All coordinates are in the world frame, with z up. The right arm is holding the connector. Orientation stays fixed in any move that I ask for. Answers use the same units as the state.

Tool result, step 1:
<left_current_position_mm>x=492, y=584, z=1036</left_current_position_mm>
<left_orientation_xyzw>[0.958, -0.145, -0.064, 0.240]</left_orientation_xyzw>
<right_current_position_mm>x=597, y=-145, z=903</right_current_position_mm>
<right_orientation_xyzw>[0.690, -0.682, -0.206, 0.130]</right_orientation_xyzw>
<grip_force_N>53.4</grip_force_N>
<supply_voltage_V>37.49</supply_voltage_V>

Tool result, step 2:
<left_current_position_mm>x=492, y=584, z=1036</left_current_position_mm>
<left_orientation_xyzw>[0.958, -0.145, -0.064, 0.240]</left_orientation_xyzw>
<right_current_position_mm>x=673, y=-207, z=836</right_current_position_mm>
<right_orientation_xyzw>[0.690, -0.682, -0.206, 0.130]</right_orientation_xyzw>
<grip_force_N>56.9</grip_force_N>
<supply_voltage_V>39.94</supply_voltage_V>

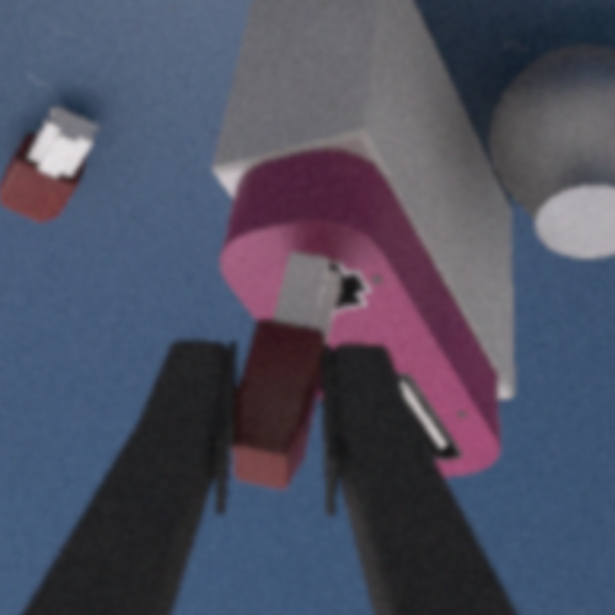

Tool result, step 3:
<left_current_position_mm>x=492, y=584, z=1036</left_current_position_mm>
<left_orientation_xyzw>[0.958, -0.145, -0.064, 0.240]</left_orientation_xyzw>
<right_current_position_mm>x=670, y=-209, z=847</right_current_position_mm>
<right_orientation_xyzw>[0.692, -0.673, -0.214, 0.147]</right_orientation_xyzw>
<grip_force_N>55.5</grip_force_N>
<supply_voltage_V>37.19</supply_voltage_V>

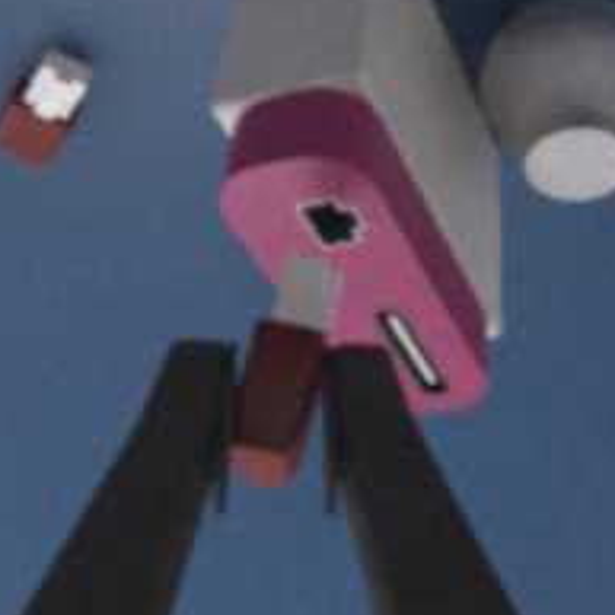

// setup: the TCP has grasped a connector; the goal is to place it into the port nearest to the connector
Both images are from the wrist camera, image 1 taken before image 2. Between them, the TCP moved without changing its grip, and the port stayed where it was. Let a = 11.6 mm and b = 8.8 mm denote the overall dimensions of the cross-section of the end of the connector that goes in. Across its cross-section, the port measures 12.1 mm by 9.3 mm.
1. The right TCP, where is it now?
x=670, y=-209, z=847

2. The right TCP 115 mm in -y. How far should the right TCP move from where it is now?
x=0, y=-115, z=0

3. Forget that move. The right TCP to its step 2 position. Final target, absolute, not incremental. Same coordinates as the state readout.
x=673, y=-207, z=836

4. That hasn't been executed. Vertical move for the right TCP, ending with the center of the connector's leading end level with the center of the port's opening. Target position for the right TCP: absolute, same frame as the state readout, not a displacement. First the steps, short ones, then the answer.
Now at x=670, y=-209, z=847
Move by x=0, y=0, z=-15
x: 670 + 0 = 670
y: -209 + 0 = -209
z: 847 - 15 = 832
=> x=670, y=-209, z=832

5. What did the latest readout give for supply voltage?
37.19 V
